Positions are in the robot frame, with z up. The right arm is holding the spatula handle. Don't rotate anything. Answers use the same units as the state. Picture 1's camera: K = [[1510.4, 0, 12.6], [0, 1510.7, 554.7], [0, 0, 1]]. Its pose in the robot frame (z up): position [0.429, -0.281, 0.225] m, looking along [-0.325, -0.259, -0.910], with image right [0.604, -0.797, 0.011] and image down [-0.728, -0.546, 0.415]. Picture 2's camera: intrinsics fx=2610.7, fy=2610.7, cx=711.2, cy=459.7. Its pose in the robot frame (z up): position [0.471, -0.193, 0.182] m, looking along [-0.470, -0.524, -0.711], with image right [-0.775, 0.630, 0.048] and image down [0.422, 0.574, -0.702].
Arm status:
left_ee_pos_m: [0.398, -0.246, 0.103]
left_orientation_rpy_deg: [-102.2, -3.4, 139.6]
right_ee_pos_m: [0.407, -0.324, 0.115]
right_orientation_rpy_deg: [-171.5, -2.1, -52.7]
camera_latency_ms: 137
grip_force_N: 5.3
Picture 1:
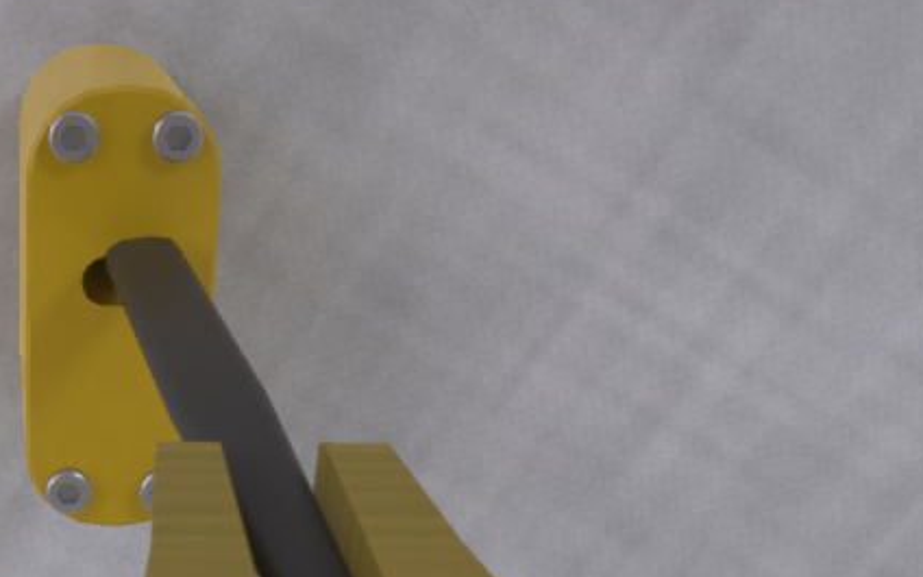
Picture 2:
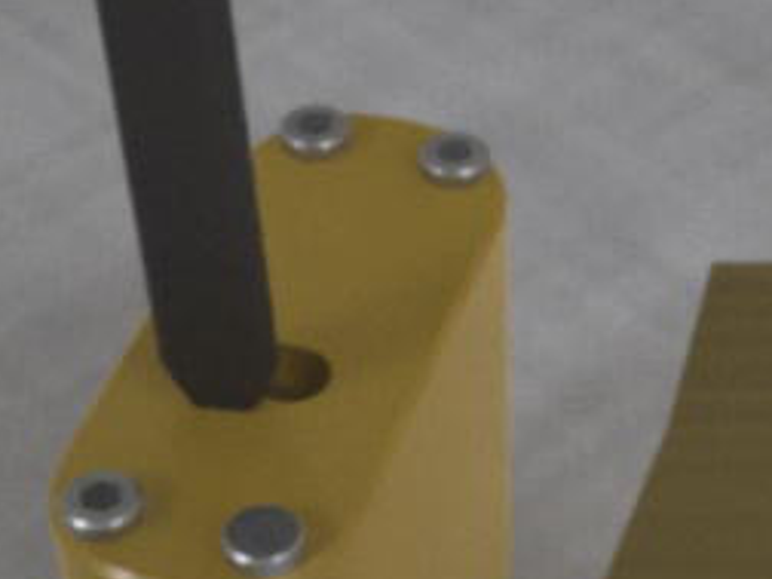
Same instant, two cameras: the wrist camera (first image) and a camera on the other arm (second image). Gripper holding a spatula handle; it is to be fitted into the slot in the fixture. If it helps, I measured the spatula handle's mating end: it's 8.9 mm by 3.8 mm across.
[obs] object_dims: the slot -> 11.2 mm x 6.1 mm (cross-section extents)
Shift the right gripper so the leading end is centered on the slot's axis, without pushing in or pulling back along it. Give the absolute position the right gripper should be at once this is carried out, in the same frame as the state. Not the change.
[0.403, -0.326, 0.115]
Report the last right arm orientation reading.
[-171.5, -2.1, -52.7]
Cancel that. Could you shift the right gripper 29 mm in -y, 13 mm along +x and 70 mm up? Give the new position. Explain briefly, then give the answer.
Now at [0.407, -0.324, 0.115]
Move by [0.013, -0.029, 0.070]
x: 0.407 + 0.013 = 0.420
y: -0.324 - 0.029 = -0.353
z: 0.115 + 0.070 = 0.185
Answer: [0.420, -0.353, 0.185]
